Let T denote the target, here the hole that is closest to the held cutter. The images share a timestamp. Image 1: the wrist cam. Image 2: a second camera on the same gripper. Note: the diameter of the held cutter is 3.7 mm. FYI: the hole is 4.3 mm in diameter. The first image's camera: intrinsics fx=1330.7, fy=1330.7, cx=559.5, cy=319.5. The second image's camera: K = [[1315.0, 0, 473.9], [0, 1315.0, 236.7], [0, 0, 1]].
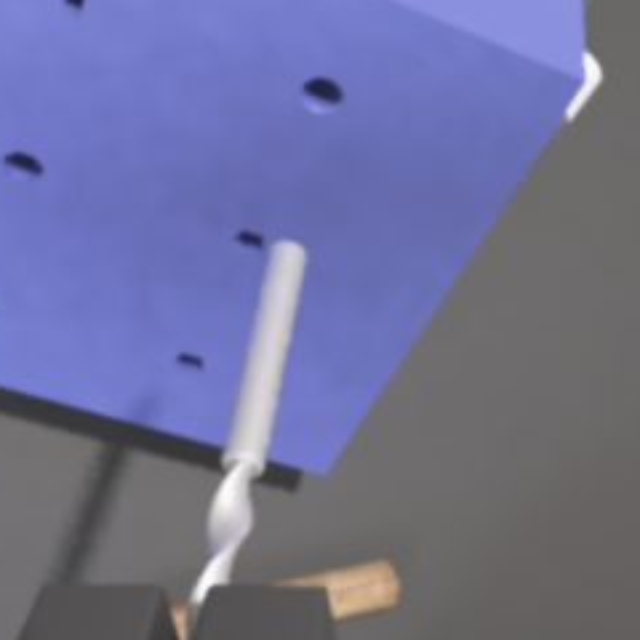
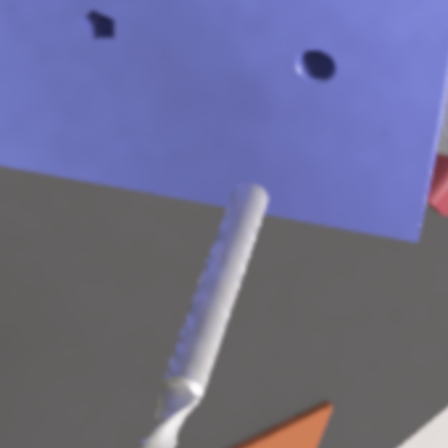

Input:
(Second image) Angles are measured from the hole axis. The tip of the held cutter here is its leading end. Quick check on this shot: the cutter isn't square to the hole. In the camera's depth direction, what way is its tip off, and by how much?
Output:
Away from the camera, 2°
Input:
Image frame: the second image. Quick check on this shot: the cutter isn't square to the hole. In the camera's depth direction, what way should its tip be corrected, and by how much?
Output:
Toward the camera, 2°
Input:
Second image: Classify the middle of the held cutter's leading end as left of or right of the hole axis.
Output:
left
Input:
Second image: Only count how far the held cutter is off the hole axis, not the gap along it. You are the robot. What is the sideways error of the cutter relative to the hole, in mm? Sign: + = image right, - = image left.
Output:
-2.3 mm
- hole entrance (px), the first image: (321, 95)
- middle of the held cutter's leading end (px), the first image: (288, 252)
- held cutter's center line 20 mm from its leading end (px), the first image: (255, 403)
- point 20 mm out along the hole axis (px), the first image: (303, 216)
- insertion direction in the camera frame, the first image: [-0.03, -0.73, 0.68]
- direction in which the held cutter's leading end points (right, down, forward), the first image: [0.01, -0.72, 0.69]
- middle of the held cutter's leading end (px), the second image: (251, 193)
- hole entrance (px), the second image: (316, 66)
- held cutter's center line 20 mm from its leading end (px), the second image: (202, 332)
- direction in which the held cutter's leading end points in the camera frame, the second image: [0.10, -0.67, 0.74]
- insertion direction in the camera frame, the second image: [0.11, -0.69, 0.71]
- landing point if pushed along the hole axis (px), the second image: (296, 59)
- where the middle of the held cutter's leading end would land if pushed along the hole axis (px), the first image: (311, 108)
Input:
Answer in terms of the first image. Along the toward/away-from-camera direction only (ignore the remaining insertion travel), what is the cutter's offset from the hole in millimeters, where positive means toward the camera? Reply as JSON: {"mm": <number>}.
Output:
{"mm": -2.1}
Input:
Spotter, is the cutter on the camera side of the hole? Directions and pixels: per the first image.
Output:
No
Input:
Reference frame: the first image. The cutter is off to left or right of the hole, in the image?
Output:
Left
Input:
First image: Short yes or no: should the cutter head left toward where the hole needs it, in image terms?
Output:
No
